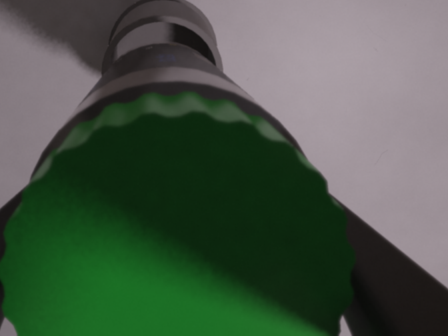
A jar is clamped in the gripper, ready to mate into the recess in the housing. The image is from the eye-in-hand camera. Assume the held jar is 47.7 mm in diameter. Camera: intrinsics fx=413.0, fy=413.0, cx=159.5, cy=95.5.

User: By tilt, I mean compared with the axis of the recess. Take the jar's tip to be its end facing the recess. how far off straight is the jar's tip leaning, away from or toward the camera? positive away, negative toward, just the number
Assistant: +11°
